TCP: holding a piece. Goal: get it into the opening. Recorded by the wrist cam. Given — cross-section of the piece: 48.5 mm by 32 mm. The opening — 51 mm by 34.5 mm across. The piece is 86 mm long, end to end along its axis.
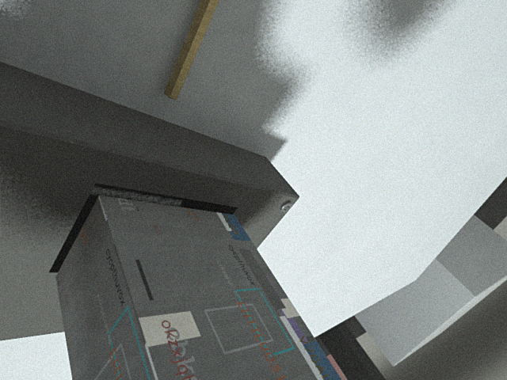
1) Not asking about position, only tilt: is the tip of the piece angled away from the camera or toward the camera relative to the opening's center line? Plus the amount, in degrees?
0°
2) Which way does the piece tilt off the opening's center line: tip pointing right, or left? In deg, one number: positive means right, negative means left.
0
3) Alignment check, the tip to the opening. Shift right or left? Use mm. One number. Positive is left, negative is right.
0
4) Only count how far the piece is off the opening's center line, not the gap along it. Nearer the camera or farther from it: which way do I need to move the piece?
Nearer the camera.
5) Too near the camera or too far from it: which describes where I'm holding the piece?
Too far from it.
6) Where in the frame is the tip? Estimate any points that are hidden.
(154, 241)
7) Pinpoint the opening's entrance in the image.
(154, 236)
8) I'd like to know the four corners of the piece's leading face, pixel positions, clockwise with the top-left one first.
(100, 195), (232, 215), (190, 271), (57, 274)
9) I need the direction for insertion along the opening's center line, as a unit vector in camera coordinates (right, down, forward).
[-0.48, -0.65, 0.59]
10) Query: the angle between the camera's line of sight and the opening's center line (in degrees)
52°
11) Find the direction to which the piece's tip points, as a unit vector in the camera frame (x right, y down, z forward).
[-0.48, -0.65, 0.59]
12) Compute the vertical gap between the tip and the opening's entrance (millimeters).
1 mm
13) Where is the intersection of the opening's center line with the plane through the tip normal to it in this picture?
(155, 239)
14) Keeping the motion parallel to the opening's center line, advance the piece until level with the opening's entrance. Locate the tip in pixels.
(153, 238)
